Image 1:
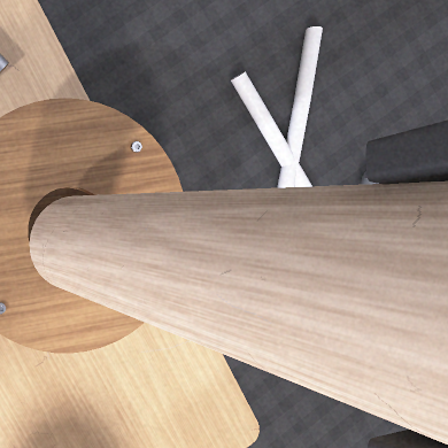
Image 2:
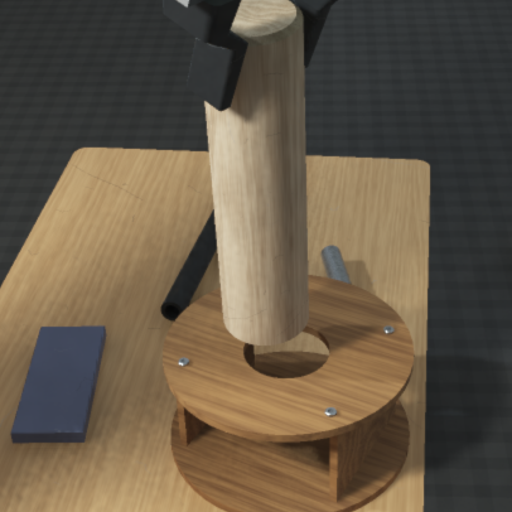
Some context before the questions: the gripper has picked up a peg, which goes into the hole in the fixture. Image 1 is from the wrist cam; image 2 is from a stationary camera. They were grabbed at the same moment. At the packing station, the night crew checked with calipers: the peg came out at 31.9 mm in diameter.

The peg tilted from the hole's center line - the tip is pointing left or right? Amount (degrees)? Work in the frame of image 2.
Right, 1°
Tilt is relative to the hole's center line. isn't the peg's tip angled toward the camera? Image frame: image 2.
no
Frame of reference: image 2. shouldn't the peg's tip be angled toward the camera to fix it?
yes
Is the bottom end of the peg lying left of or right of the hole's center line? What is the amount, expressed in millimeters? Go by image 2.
Left, 7.2 mm
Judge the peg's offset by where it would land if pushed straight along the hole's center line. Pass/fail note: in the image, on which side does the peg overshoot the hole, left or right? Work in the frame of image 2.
Left
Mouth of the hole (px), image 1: (70, 230)
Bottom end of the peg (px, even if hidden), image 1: (71, 242)
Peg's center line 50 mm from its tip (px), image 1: (158, 257)
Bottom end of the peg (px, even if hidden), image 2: (266, 319)
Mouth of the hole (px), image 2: (286, 349)
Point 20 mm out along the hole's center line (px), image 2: (285, 307)
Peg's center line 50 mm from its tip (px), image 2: (260, 214)
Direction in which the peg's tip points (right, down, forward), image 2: [0.05, 0.77, 0.63]
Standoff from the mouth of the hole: 15.3 mm
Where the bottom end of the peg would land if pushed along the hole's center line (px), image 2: (267, 350)
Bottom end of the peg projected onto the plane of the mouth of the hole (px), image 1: (56, 243)
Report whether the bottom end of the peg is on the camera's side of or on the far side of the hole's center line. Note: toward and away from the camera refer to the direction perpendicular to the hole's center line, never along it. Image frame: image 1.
Camera's side
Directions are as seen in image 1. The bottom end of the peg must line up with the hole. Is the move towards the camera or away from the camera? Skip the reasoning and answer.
Away
